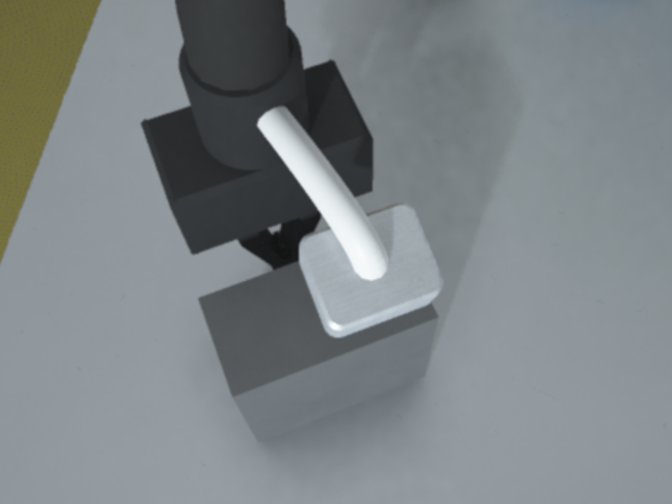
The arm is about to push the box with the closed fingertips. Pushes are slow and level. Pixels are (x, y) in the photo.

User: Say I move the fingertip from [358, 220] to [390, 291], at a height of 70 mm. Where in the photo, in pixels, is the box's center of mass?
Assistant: [322, 341]

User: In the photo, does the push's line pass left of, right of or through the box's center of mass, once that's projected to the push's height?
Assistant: Right of it

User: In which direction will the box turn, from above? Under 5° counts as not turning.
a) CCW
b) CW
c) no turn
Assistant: b
